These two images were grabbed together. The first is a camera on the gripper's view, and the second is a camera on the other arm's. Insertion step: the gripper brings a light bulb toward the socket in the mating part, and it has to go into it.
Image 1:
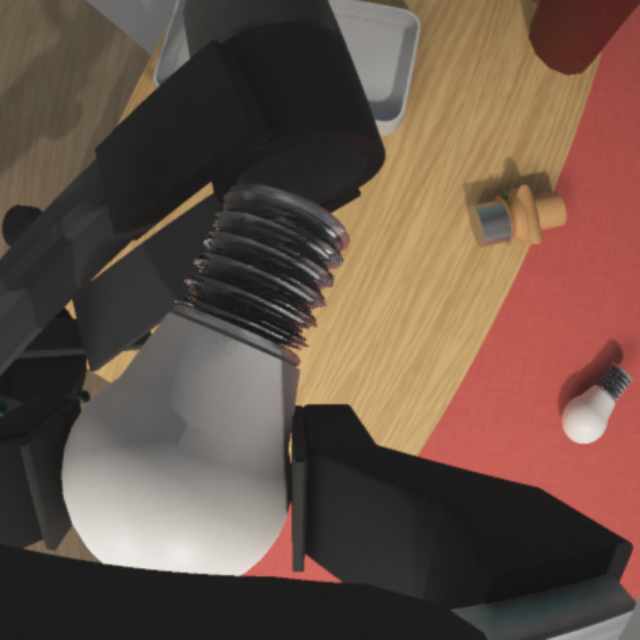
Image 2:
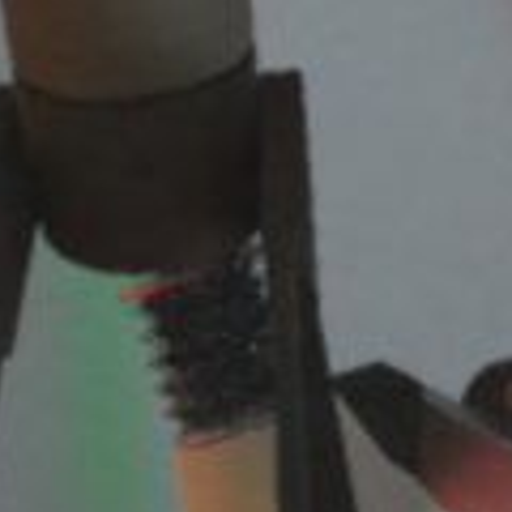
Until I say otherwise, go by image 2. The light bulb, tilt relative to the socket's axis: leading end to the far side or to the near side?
Far side
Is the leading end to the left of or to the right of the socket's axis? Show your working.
Leading end at [191, 264], socket at [156, 213]
Gap along the axis ≈ 8.2 mm
Pushed straight in, it lands at [184, 219]
Its miss has a component of 27.2 px right
Scale that way ≈ 6.58 px/mm
Offset = 27.2 / 6.58 = 4.1 mm
So: Right
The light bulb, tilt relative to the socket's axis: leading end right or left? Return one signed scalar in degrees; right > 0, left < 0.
-12
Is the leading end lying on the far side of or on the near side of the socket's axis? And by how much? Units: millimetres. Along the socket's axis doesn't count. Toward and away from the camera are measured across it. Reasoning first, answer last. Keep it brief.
Image 2: leading end at [191, 264], socket at [156, 213]
Image 1: leading end at [289, 215], socket at [301, 179]
Let g be the gap along the axis, d the offset away from image 2's camera, and s the offset to the right in image 2
s ≈ 4.1 mm
In image 2 it looks 8.6 mm out along the axis: 0.86 g - 0.51 d + 0.01 s = 8.6
In image 1 it looks -3.9 mm across the axis (right is positive): 0.97 d - 0.25 s = -3.9
Solving: g = 8.2 mm, d = -3.0 mm
So: 3.0 mm to the near side
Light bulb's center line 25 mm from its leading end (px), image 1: [236, 336]
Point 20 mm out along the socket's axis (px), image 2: [172, 318]
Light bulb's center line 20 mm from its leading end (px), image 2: [238, 384]
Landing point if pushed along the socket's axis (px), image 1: [280, 177]
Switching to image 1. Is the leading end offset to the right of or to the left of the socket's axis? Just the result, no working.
Left
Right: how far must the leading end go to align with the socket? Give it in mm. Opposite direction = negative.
+4.0
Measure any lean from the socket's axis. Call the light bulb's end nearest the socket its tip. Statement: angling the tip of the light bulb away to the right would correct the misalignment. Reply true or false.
false
